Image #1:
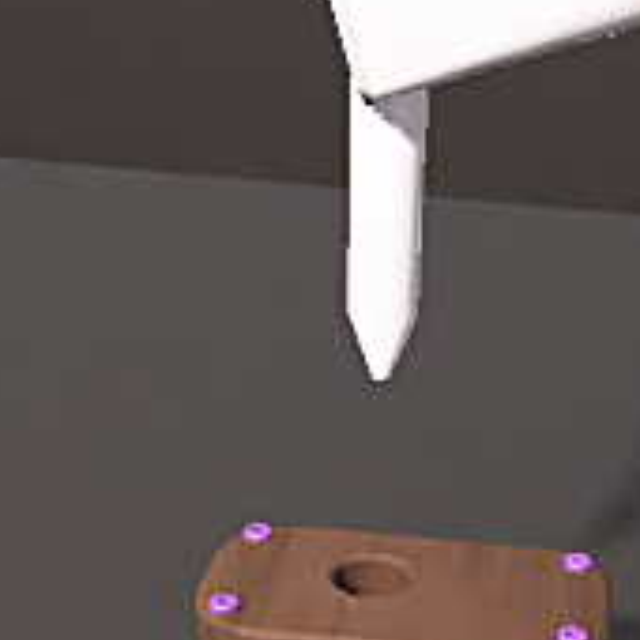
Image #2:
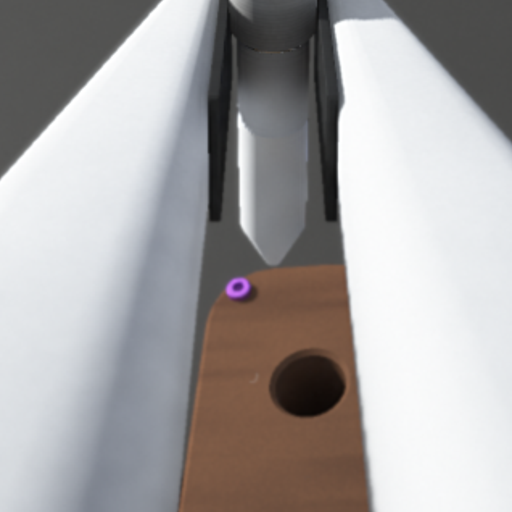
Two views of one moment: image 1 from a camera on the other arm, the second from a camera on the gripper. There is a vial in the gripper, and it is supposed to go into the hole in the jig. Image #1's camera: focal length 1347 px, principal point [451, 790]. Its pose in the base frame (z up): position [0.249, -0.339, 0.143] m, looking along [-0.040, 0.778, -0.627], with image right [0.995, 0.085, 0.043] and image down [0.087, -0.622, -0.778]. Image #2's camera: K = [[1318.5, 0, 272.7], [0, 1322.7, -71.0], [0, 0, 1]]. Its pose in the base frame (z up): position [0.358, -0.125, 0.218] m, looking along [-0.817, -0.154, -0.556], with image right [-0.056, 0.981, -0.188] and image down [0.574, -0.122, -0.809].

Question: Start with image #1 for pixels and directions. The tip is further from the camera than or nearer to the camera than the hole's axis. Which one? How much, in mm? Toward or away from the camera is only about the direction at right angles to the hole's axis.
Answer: nearer, 0.1 mm
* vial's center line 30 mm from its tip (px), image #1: [388, 134]
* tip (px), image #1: [381, 377]
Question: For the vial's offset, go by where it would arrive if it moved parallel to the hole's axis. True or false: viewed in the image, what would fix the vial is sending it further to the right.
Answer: False
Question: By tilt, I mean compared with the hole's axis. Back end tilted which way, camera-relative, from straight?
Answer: Away from the camera.
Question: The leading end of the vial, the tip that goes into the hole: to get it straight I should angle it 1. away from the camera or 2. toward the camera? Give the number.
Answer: 1
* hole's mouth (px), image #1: [371, 574]
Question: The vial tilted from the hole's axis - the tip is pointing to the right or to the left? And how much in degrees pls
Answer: left, 1 deg
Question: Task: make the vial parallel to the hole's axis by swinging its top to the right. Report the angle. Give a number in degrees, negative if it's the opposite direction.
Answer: -1
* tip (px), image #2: [273, 259]
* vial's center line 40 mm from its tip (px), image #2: [273, 50]
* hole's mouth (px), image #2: [309, 382]
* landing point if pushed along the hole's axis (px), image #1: [379, 574]
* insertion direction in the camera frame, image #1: [-0.04, 0.78, 0.63]
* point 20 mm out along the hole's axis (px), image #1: [372, 450]
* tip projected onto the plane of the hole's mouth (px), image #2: [309, 389]
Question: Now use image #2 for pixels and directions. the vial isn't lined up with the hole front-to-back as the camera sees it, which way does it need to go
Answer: back, away from the camera
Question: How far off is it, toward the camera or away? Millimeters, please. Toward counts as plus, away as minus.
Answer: +1.1 mm
